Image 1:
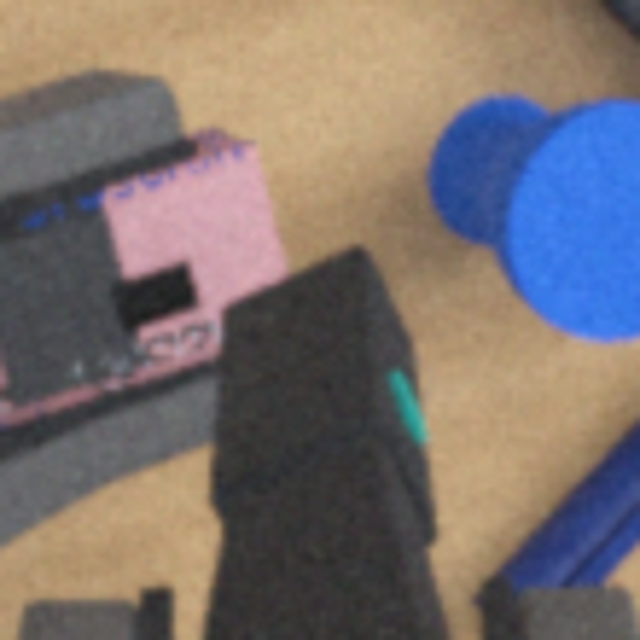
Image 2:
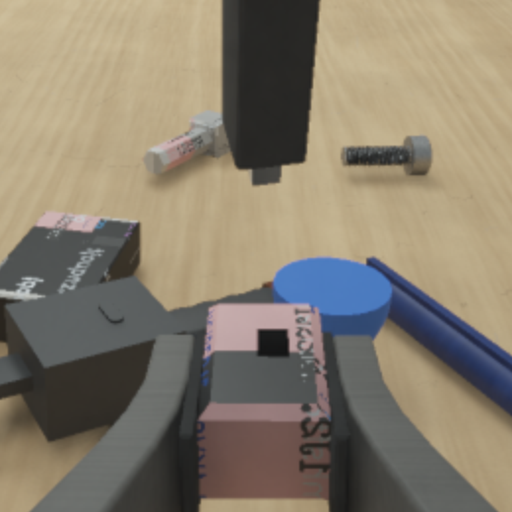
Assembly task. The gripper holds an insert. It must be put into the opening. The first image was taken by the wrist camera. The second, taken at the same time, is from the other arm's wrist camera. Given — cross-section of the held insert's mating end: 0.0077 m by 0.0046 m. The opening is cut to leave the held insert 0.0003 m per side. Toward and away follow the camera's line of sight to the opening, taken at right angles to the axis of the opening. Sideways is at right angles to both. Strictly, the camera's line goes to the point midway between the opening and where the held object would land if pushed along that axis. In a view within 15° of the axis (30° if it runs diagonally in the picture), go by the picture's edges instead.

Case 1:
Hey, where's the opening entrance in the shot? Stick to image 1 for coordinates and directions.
(155, 296)
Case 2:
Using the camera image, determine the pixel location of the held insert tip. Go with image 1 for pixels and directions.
(317, 304)
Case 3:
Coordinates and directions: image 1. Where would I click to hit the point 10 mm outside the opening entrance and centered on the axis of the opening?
(186, 315)
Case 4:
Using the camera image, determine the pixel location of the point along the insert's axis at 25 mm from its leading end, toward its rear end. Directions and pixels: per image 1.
(320, 401)
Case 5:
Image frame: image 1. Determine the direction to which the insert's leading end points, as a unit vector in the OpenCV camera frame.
[0.02, -0.24, 0.97]
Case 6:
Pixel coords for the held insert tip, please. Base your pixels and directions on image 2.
(261, 169)
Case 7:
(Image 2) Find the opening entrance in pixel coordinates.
(273, 342)
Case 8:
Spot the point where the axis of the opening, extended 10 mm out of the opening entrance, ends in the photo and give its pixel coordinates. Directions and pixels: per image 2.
(273, 288)
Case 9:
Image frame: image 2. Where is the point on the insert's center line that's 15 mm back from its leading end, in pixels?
(264, 93)
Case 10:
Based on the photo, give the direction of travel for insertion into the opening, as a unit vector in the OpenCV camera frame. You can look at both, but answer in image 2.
[0.01, 0.92, 0.38]
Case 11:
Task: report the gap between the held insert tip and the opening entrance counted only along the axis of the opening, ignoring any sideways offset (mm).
27.2
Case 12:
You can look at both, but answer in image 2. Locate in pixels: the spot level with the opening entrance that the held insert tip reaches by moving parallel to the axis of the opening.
(261, 318)
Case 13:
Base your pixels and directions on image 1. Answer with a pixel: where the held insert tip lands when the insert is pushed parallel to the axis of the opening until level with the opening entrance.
(222, 254)
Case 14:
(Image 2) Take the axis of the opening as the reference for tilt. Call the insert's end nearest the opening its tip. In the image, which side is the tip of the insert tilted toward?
Left
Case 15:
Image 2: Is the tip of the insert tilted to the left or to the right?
The tip is tilted to the left.
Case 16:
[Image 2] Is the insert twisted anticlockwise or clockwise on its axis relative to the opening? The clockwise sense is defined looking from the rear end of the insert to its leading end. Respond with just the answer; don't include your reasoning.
anticlockwise
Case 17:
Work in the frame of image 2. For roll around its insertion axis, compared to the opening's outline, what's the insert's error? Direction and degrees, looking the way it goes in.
Counterclockwise 12°
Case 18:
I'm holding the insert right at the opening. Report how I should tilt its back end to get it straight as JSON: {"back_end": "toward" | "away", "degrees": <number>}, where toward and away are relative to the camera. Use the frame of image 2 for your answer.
{"back_end": "away", "degrees": 20}
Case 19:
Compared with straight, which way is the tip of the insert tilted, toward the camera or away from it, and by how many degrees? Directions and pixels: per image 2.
Away from the camera, 20°
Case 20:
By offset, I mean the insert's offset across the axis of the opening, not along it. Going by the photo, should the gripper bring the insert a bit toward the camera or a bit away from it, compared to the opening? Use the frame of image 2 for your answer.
A bit toward the camera, 7.4 mm.
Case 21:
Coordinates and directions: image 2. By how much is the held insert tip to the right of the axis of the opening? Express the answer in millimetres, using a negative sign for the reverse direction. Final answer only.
-1.9
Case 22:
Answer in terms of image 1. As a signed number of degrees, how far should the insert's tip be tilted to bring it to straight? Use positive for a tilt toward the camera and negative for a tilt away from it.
+13°
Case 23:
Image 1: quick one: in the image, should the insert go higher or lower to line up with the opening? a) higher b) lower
b
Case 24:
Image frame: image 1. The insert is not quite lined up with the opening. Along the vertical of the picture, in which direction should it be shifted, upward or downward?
Downward
